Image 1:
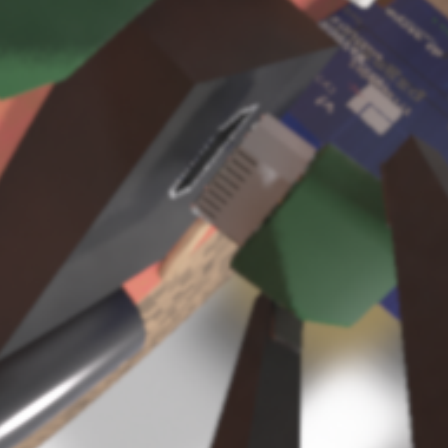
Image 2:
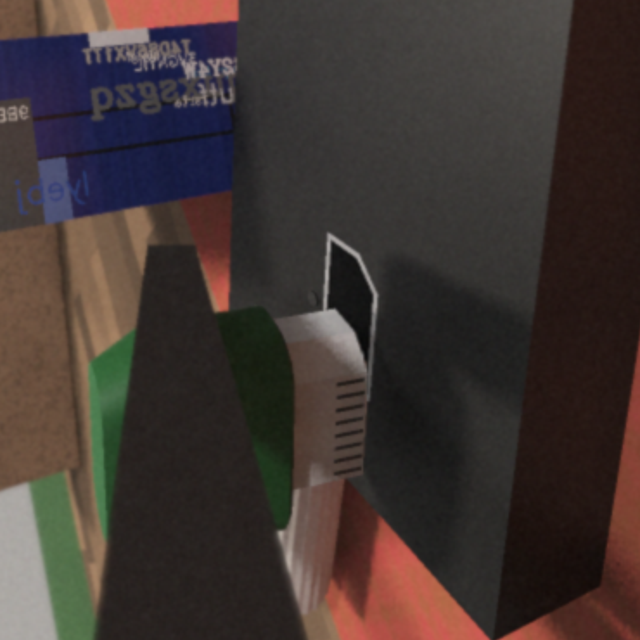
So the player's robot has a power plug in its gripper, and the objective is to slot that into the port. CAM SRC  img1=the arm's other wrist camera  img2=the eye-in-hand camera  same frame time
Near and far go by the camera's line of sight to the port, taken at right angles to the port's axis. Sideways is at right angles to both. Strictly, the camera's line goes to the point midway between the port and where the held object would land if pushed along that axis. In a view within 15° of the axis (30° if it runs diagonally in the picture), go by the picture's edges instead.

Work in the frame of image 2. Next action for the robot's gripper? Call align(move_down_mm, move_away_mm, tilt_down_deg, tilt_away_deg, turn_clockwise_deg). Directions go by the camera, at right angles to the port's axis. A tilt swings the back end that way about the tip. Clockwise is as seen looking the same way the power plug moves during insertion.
align(-8.0, 2.1, 5, -9, 0)
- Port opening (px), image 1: (208,155)
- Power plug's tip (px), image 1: (223,165)
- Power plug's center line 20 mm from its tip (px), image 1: (328,244)
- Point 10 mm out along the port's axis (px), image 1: (251,197)
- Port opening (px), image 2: (347,326)
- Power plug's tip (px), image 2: (350,400)
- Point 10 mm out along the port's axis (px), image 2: (281,345)
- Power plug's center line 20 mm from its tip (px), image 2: (189,432)
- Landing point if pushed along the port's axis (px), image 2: (380,390)
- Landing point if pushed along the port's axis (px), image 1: (202,145)
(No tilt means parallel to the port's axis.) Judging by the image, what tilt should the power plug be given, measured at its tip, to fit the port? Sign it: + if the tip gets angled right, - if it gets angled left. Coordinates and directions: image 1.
7°
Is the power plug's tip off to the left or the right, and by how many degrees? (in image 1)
The left, 7°
